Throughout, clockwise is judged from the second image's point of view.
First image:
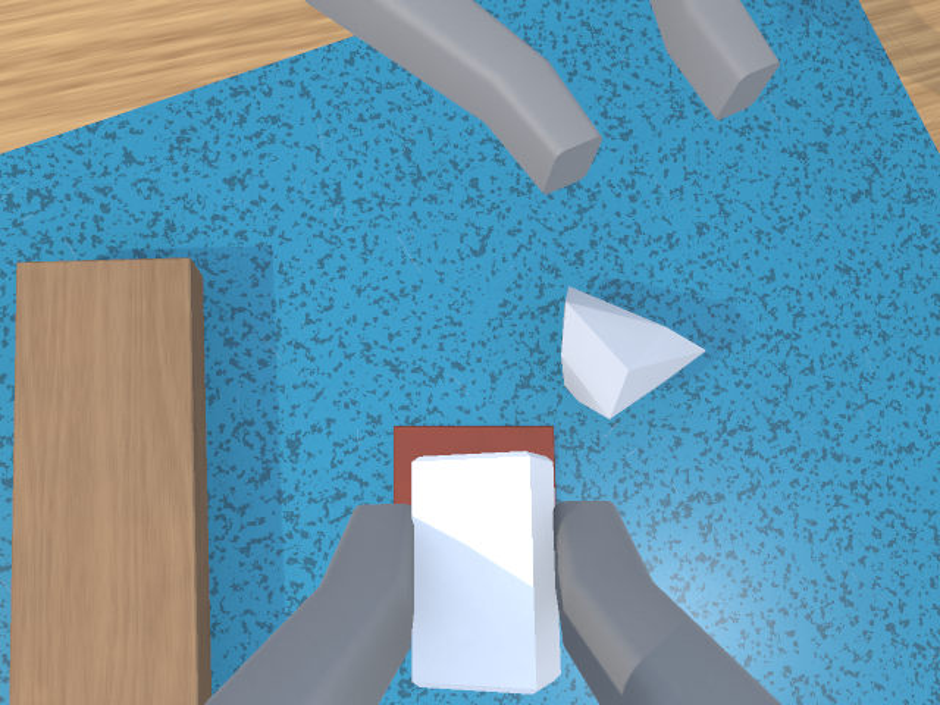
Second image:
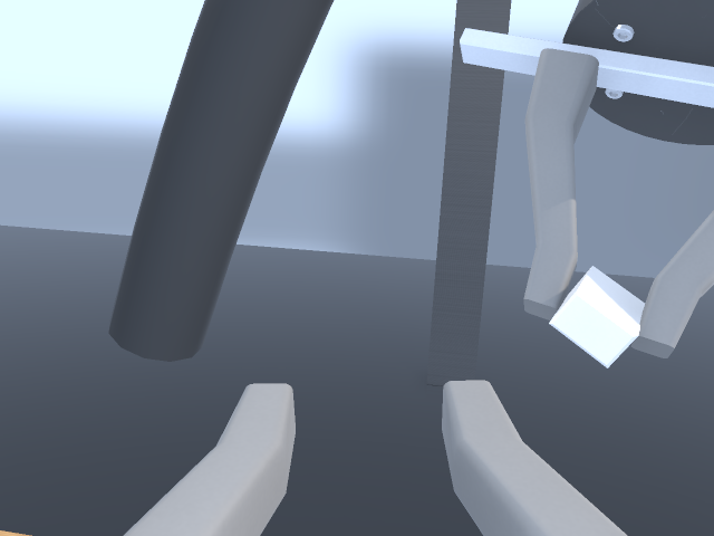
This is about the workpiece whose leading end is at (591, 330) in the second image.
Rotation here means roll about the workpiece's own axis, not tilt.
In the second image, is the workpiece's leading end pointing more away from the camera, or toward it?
Toward

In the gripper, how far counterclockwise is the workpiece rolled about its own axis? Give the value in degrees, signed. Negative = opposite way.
-21

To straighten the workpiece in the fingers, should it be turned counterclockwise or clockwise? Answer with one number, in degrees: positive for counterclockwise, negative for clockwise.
+21
